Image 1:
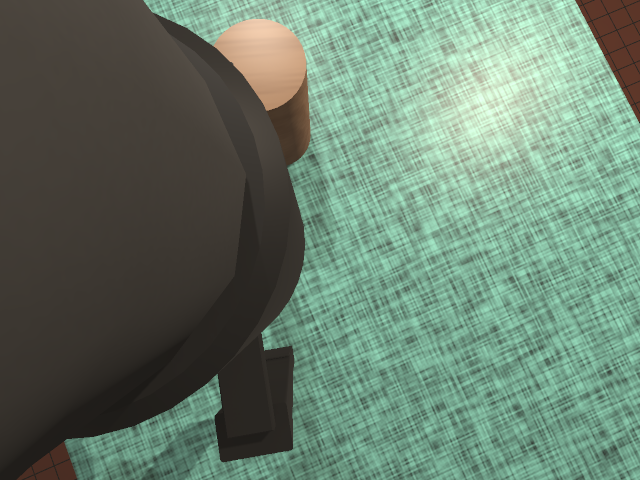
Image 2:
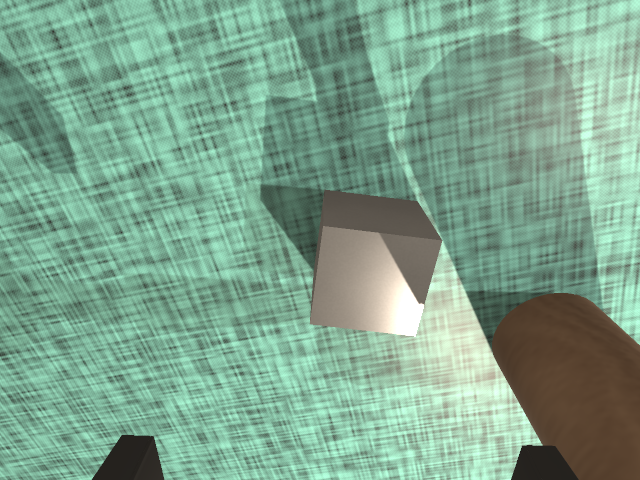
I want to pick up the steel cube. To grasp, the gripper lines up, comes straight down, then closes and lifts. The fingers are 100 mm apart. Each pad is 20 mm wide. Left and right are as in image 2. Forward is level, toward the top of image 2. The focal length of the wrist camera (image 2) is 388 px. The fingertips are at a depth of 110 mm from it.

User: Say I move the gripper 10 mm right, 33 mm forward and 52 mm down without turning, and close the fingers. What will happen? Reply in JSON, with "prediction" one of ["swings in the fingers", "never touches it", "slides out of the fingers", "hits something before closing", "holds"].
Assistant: {"prediction": "holds"}

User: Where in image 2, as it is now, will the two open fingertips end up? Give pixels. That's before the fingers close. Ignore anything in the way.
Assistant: (227, 269) and (499, 274)

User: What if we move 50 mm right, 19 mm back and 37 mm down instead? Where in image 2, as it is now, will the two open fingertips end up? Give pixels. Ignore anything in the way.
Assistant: (334, 406) and (594, 412)

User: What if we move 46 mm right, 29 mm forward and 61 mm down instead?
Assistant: (323, 269) and (580, 273)

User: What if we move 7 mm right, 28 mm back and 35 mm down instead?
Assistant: (225, 425) and (479, 431)
